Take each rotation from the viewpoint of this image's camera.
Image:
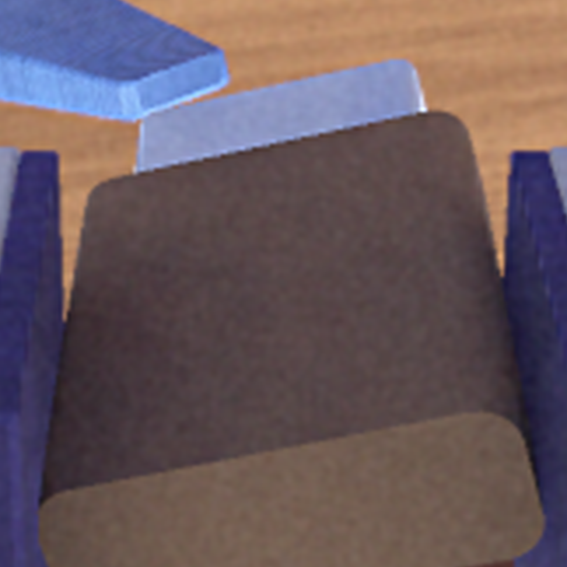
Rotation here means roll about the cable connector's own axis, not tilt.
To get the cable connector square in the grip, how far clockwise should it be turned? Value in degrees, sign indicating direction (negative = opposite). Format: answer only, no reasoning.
+15
